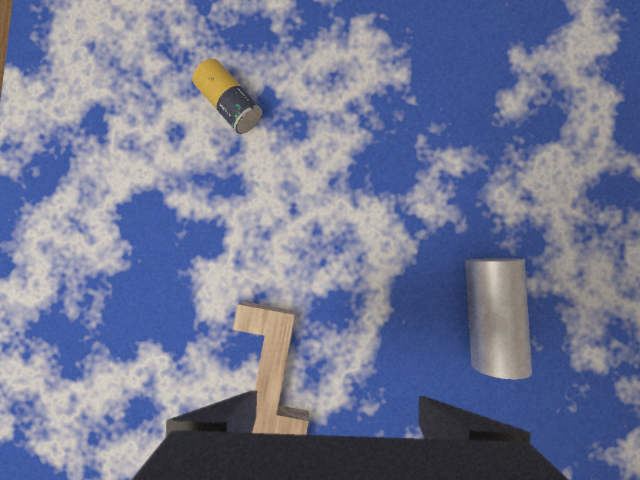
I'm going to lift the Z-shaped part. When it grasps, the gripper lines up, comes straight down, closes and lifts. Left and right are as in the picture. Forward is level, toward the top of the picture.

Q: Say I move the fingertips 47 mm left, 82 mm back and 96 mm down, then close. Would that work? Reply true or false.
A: false
